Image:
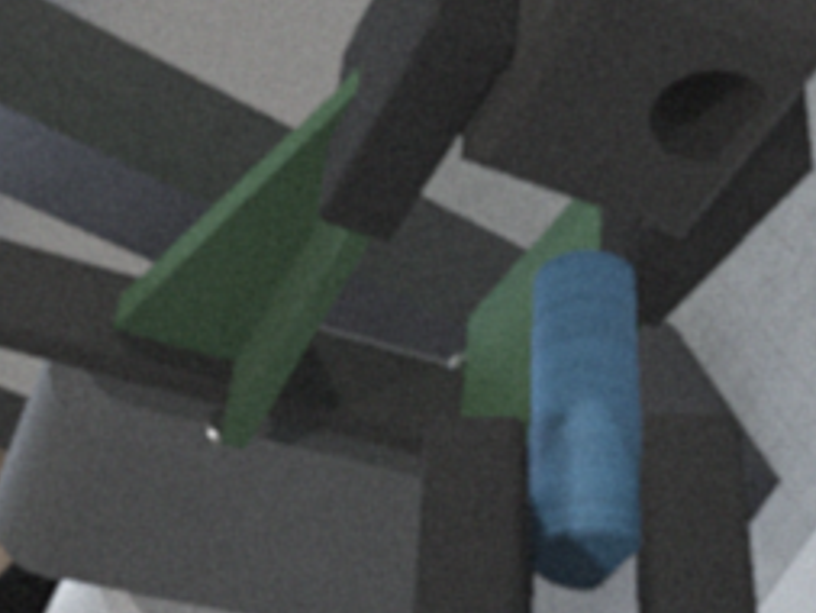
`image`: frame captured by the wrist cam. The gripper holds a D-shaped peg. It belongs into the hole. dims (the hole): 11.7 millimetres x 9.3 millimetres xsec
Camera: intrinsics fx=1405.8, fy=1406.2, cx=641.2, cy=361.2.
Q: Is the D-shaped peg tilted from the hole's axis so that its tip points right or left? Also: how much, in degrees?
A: right, 1 deg
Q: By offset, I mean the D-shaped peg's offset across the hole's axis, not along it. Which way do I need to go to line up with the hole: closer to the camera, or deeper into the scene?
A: Closer to the camera.
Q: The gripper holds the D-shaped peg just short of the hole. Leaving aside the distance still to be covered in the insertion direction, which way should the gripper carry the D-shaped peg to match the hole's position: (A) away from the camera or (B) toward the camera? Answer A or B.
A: B
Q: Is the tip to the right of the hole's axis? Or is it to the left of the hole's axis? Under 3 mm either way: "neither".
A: left
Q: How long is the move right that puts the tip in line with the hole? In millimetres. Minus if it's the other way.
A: 13
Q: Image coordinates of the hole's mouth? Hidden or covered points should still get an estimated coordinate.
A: [710, 118]
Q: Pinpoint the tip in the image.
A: [586, 282]
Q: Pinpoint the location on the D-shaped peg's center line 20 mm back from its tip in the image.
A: [588, 440]
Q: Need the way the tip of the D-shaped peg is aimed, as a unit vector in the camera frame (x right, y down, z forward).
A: [-0.04, -0.78, 0.62]
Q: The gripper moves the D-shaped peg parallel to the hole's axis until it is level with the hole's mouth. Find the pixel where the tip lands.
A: [585, 264]
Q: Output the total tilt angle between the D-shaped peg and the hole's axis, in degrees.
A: 1 deg
